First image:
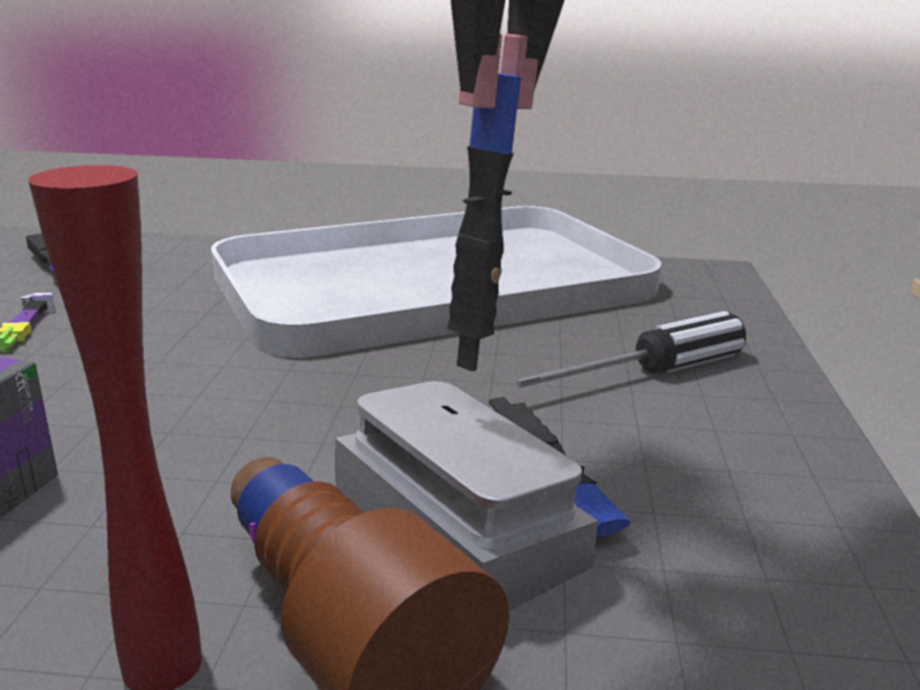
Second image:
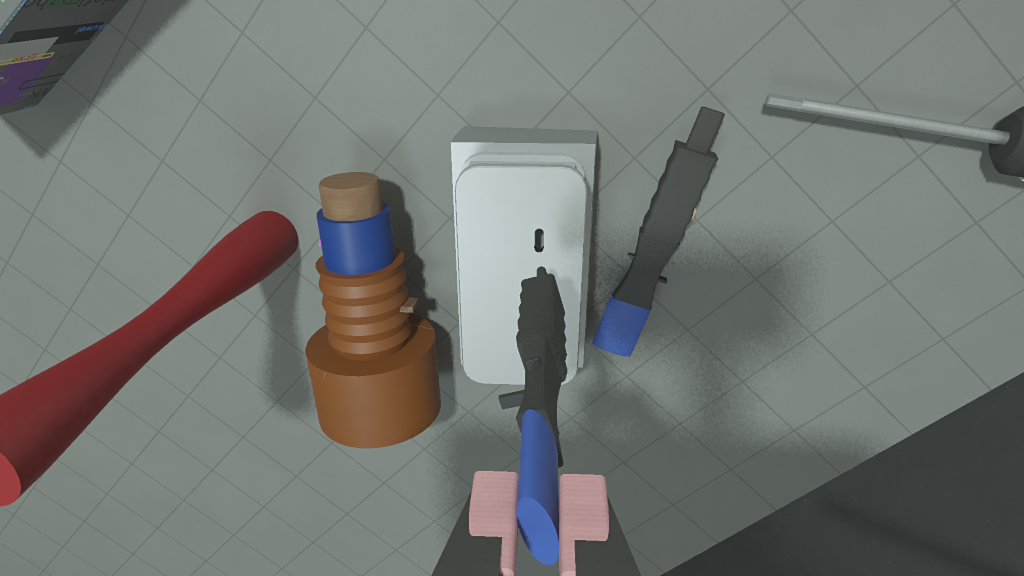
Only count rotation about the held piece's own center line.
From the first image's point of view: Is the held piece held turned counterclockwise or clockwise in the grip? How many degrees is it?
Counterclockwise, 16.2°
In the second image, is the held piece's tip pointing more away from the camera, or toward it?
Away
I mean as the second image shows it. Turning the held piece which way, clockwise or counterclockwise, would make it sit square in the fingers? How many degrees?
Clockwise, 16.2°
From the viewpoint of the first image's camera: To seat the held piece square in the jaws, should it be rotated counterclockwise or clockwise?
Clockwise
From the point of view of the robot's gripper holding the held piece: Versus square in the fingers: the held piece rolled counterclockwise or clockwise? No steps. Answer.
Counterclockwise
